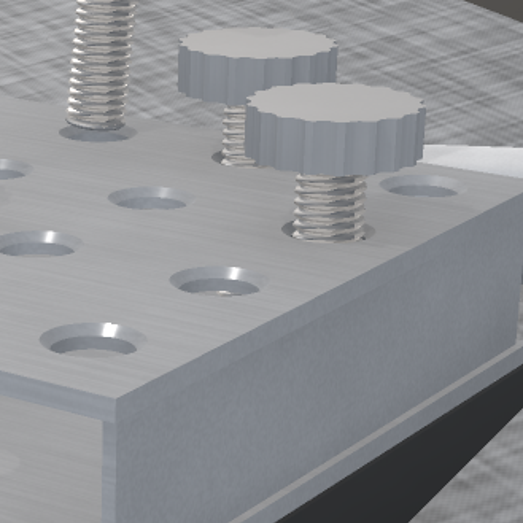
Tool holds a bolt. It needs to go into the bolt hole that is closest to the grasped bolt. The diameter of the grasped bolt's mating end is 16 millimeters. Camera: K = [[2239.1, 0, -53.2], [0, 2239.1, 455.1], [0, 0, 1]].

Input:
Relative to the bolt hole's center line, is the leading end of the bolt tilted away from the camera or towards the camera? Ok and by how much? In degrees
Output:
Away, 1°
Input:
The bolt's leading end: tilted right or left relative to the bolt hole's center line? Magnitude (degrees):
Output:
Left, 5°
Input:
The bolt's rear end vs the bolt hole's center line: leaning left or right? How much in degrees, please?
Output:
Right, 5°
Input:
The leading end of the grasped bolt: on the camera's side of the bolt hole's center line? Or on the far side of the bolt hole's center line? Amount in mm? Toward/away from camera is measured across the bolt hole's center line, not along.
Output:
Camera's side, 0.2 mm
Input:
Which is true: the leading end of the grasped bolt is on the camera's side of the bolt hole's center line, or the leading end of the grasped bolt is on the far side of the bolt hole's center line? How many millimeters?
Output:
Camera's side, 0.2 mm
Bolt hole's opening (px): [98, 132]
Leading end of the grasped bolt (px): [94, 123]
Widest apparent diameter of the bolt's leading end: 56 px
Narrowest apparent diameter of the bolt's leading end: 14 px
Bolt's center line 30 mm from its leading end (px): [106, 7]
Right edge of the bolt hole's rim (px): [130, 132]
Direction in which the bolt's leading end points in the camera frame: [-0.07, 0.92, 0.39]
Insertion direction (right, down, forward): [0.01, 0.93, 0.37]
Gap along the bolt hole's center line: 2.5 mm
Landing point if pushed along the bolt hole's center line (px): [94, 132]
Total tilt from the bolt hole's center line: 5°
